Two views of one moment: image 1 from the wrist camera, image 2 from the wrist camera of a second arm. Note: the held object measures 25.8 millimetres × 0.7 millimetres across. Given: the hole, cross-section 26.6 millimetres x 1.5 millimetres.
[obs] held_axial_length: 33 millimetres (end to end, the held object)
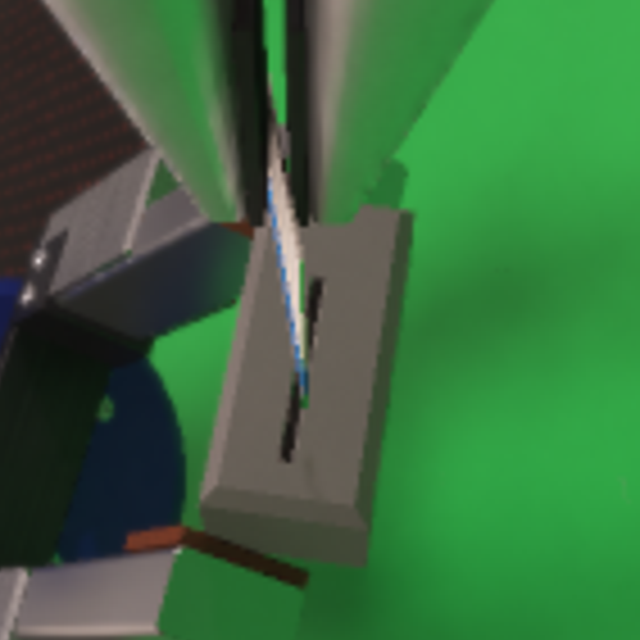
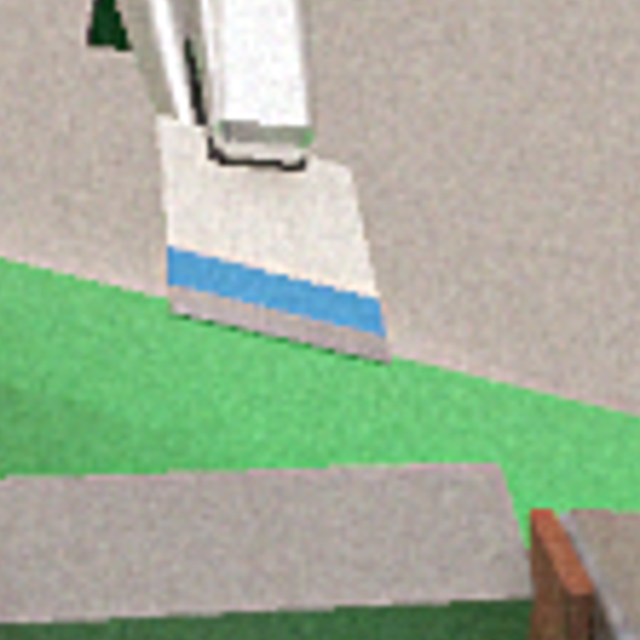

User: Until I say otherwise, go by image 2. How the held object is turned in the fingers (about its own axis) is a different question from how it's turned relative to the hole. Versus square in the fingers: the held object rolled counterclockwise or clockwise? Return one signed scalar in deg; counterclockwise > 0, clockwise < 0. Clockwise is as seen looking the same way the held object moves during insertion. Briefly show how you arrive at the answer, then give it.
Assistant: Across its leading end, its midline runs from (175, 314) to (387, 365)
Square in the fingers, that would run from (168, 330) to (395, 350)
So it's rolled about 11° counterclockwise
Answer: 11
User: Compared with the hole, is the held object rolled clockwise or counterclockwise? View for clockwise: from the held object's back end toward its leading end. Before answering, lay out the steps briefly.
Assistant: Across its leading end, its midline runs from (175, 314) to (387, 365)
Matched to the hole, that would run from (166, 340) to (398, 340)
So it's rolled about 18° counterclockwise
Answer: Counterclockwise
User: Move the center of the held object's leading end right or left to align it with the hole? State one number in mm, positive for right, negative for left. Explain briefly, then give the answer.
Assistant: Leading end at (284, 340), hole at (273, 523)
Gap along the axis ≈ 22.6 mm
Pushed straight in, it lands at (315, 516)
Its miss has a component of 42.1 px right
Scale that way ≈ 10.55 px/mm
Offset = 42.1 / 10.55 = 4.0 mm
Answer: -4.0
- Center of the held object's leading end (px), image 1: (288, 306)
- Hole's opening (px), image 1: (302, 366)
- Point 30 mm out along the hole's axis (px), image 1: (298, 245)
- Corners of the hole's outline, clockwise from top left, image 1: (313, 277), (324, 278), (291, 461), (279, 460)
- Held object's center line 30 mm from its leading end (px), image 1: (281, 163)
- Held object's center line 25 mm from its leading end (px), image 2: (261, 186)
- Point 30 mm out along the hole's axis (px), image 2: (239, 296)
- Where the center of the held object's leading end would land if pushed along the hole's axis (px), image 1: (292, 392)
